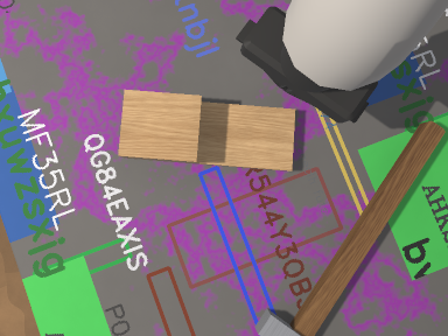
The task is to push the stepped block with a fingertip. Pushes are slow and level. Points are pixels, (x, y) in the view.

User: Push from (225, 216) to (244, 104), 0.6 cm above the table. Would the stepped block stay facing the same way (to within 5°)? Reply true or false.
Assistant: false
